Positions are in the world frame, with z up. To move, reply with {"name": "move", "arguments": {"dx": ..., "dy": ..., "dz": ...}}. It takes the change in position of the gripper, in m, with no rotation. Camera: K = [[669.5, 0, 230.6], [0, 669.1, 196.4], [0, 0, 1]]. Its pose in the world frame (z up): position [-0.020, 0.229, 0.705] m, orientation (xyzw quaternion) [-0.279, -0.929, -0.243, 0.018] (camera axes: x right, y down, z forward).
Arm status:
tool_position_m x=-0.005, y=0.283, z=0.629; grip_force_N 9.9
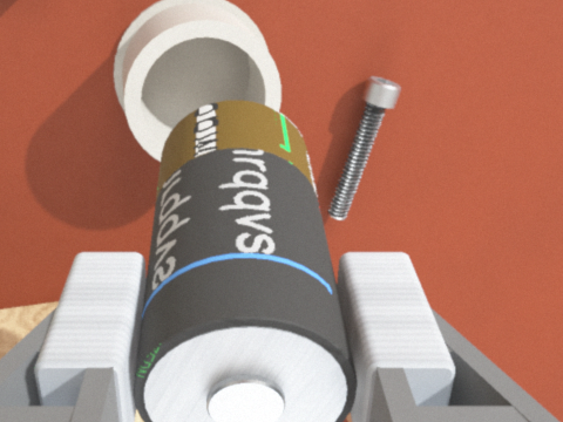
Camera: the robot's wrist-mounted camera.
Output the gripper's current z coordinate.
0.629
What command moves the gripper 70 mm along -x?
{"name": "move", "arguments": {"dx": -0.070, "dy": 0.000, "dz": 0.000}}
